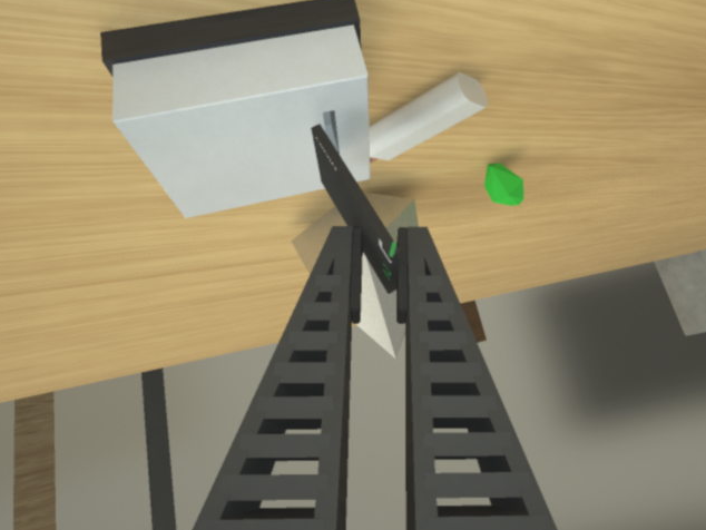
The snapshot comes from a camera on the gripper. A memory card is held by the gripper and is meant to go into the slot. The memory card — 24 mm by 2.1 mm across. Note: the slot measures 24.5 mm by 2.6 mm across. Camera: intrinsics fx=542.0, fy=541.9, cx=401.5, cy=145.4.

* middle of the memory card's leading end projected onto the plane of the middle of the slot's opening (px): [316, 138]
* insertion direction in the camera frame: [-0.25, -0.83, 0.49]
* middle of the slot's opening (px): [332, 141]
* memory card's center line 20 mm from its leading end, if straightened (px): [337, 236]
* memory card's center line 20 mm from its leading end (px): [364, 226]
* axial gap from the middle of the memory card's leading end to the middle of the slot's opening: 4.2 mm

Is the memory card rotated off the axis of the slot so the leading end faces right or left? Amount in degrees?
left, 16.7 degrees

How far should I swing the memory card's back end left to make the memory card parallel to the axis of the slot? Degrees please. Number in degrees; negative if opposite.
+16.7
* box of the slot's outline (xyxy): [322, 110, 341, 168]
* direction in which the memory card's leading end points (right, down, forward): [-0.52, -0.74, 0.42]

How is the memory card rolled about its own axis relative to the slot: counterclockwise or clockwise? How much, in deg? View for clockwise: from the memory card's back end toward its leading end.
0.0 degrees

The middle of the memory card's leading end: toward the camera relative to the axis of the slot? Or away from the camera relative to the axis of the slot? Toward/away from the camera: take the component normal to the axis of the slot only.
toward

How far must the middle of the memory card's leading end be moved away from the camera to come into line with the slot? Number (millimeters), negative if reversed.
+2.5
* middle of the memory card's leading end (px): [320, 154]

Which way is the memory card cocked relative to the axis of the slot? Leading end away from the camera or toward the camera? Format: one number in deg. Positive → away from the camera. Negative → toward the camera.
-0.6
